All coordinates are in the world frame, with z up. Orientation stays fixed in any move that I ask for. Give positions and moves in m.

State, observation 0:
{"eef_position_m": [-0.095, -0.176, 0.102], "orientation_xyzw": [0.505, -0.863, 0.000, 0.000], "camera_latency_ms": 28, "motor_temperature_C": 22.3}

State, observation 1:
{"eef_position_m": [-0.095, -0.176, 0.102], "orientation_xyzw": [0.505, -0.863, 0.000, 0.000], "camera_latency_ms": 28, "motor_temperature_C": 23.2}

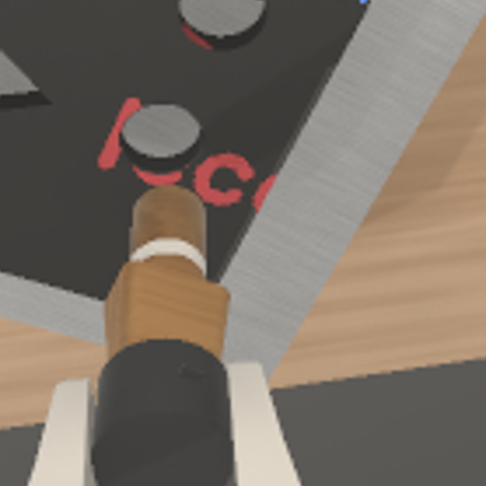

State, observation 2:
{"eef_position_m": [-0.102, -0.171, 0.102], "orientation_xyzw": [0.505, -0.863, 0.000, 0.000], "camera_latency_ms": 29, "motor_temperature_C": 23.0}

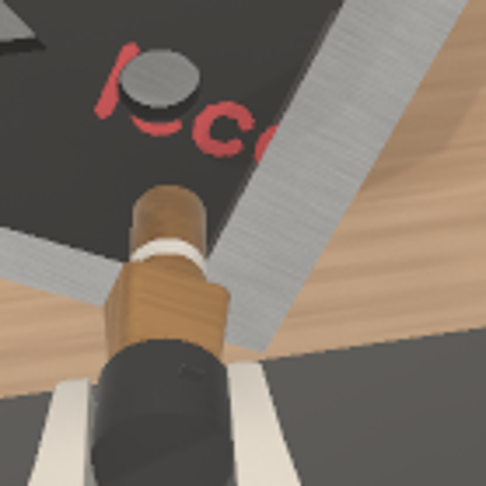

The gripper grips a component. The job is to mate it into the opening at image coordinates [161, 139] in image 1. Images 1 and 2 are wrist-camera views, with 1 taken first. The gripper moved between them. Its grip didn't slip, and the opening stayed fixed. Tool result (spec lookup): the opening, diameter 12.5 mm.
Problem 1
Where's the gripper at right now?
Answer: [-0.102, -0.171, 0.102]
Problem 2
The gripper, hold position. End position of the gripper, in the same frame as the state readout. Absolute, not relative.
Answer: [-0.102, -0.171, 0.102]
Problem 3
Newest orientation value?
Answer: [0.505, -0.863, 0.000, 0.000]
